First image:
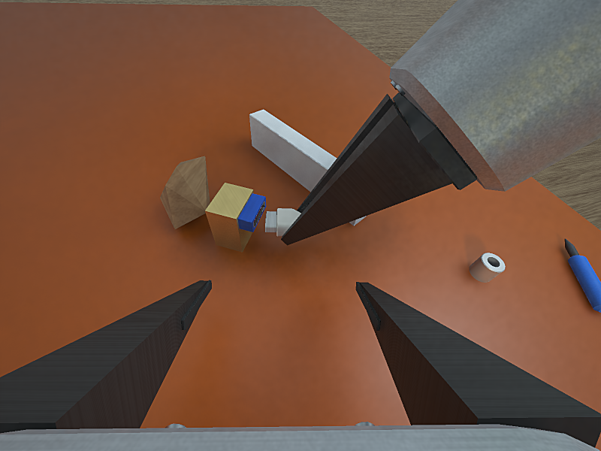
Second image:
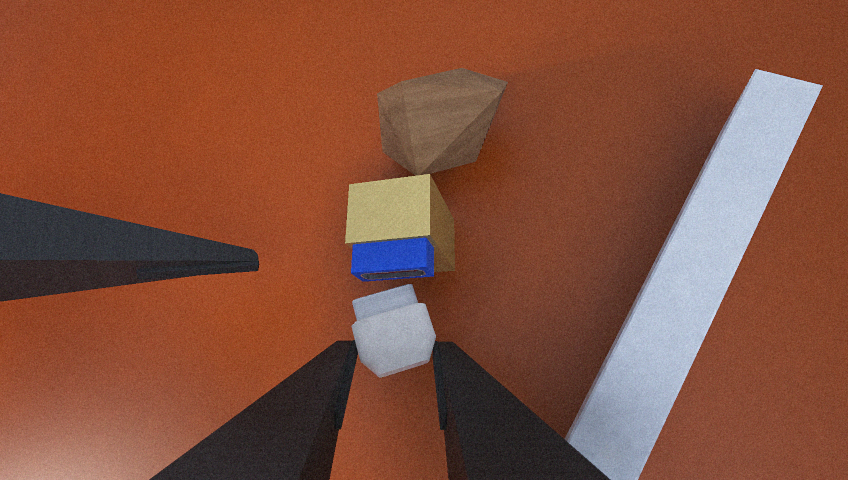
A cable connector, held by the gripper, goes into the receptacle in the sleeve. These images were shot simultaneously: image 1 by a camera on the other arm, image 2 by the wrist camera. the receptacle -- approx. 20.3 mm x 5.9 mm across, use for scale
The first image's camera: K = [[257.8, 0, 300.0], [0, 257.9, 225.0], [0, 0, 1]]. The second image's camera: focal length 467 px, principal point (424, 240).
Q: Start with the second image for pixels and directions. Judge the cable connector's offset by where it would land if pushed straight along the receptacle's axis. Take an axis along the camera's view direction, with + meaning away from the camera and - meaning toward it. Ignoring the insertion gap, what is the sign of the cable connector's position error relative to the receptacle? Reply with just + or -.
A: +
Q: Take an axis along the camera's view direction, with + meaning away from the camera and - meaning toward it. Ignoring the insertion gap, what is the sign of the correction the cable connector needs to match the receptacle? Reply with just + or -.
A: -
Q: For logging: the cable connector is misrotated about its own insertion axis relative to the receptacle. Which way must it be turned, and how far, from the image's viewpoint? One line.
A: counterclockwise 18 degrees
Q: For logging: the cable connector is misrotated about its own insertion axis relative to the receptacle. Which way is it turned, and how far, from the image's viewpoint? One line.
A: clockwise 18 degrees
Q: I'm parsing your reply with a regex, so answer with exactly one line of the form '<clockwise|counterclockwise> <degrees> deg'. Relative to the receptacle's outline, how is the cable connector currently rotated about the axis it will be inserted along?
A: clockwise 18 deg
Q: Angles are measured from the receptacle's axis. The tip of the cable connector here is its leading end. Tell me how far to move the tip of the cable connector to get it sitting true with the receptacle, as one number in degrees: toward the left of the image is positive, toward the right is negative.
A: -17°
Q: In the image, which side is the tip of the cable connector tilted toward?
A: Left
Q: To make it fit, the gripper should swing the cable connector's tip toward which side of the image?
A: Right
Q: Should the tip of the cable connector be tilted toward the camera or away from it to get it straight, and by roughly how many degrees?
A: Toward the camera, 5°
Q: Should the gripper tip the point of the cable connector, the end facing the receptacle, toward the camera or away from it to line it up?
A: Toward the camera
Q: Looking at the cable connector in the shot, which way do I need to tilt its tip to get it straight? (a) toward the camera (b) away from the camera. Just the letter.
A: a
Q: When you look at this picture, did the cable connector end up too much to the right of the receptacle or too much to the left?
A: left
